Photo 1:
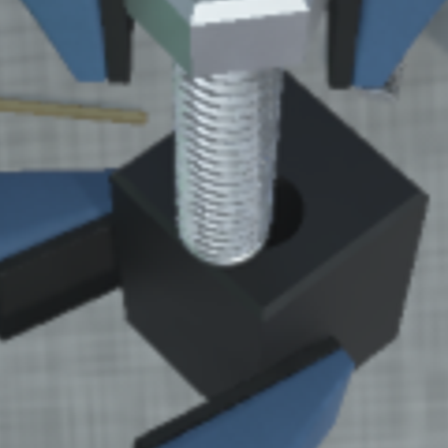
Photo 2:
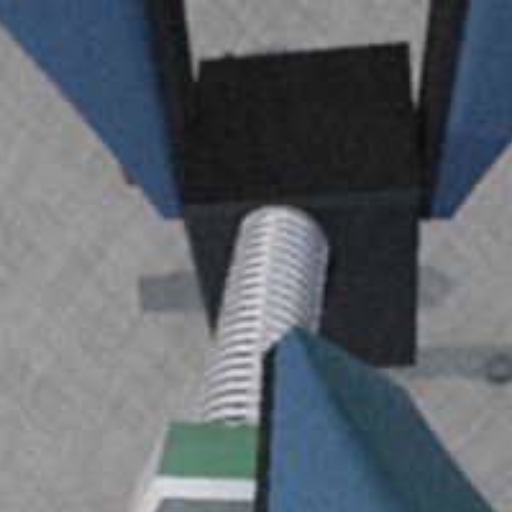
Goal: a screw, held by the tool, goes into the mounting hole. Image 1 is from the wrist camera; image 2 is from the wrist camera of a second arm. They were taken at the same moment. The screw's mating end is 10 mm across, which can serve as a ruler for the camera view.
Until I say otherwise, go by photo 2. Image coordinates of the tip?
(282,245)
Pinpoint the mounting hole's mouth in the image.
(290,273)
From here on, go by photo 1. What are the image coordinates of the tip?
(223,225)
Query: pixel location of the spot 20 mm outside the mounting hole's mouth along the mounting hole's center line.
(261,68)
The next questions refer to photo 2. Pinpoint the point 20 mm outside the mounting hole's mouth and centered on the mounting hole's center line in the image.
(285,408)
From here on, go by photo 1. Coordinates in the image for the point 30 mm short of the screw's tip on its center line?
(228,23)
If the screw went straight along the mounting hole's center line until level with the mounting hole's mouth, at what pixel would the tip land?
(223,234)
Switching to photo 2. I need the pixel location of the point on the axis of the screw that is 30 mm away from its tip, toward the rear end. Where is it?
(243,454)
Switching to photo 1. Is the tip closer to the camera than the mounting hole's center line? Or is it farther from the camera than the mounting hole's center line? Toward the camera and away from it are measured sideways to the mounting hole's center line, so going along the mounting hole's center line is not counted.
closer
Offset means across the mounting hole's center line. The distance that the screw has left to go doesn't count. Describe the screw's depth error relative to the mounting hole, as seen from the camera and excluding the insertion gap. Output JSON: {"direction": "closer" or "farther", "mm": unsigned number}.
{"direction": "closer", "mm": 3.5}
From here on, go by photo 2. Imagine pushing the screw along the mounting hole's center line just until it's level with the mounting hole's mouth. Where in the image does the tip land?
(283,236)
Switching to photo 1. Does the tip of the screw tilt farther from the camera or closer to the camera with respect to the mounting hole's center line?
farther
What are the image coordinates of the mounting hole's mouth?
(255,209)
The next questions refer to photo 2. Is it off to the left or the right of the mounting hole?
left
